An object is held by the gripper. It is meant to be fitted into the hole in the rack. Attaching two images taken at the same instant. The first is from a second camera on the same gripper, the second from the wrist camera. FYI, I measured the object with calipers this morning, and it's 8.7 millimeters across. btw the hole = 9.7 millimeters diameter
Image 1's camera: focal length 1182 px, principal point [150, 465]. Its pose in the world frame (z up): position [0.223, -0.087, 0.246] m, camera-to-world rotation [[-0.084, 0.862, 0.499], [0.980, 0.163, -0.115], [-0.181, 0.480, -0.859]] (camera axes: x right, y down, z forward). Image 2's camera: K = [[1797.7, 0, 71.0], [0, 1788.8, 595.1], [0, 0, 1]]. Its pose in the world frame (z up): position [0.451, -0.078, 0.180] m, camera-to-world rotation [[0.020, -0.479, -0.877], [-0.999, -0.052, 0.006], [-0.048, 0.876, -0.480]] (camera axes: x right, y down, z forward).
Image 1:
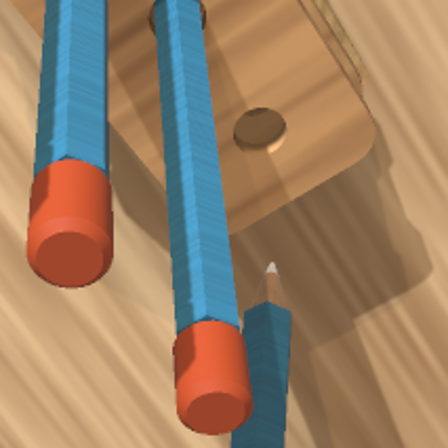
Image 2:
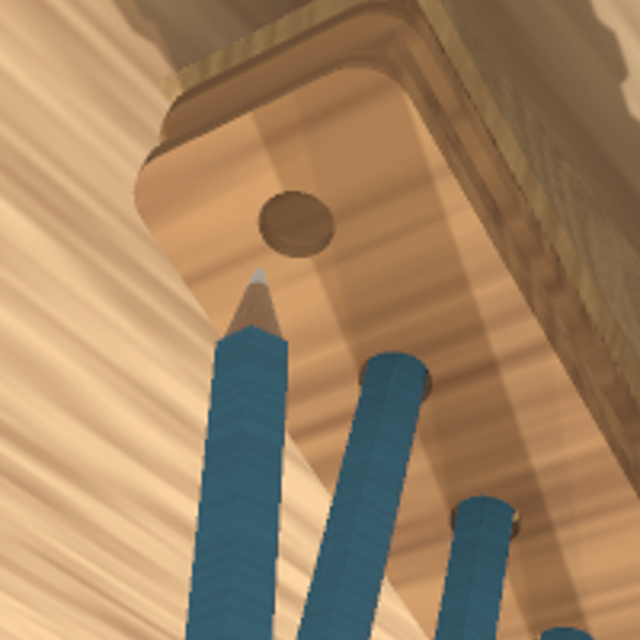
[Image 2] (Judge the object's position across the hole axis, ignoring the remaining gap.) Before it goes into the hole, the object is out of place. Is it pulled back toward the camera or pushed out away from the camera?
Pulled back
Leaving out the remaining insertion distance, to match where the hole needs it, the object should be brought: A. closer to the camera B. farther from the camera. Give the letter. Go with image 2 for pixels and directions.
B
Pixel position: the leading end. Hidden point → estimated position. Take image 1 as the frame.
[272, 264]
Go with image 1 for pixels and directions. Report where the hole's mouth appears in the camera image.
[259, 132]
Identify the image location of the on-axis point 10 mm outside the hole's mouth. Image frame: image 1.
[265, 162]
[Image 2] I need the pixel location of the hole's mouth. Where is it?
[296, 225]
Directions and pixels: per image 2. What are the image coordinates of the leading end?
[259, 271]
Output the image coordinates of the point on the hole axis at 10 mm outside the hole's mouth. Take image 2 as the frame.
[281, 268]
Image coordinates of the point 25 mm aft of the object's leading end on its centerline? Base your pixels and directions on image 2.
[247, 412]
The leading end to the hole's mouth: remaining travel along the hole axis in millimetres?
26.0 mm
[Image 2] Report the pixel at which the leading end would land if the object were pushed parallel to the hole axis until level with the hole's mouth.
[300, 155]
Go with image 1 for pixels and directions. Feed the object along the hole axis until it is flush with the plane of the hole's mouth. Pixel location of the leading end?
[258, 179]
